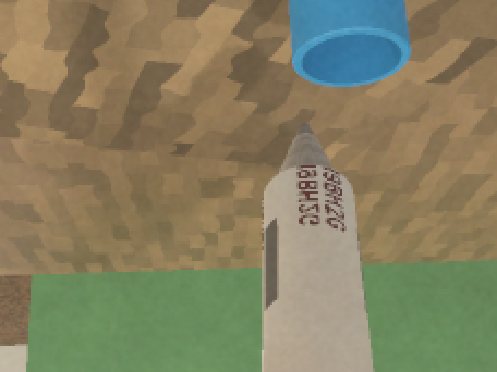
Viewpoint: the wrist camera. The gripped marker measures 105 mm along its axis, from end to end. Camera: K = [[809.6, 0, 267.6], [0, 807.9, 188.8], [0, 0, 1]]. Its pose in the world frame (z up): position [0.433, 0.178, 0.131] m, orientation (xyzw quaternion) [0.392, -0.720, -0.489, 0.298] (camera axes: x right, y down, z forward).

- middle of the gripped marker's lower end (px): (304, 125)
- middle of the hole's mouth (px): (351, 60)
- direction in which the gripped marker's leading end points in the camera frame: [0.00, -0.68, 0.73]
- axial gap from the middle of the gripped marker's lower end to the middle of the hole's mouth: 8.5 mm
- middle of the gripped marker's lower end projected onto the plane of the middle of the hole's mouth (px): (302, 92)
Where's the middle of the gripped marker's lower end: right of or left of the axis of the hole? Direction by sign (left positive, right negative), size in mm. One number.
11.6
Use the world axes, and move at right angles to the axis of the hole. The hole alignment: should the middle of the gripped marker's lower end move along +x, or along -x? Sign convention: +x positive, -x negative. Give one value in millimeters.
7.1
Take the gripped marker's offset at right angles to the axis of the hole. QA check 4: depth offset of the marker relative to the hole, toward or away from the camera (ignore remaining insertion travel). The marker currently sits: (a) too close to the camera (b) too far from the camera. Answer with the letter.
b
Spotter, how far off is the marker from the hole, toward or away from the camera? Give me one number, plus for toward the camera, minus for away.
-13.3 mm
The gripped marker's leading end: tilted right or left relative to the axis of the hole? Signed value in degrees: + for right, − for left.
-0.3
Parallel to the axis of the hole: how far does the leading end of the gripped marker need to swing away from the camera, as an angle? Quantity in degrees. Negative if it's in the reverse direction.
-26.8
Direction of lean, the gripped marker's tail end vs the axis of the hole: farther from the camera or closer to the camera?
closer
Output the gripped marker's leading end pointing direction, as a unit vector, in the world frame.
[-0.41, 0.20, -0.89]
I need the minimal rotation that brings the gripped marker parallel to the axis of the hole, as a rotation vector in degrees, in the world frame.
[-12, -24, 0]
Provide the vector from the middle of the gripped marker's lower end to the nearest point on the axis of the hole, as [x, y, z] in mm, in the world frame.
[7.1, -16.1, 0.0]
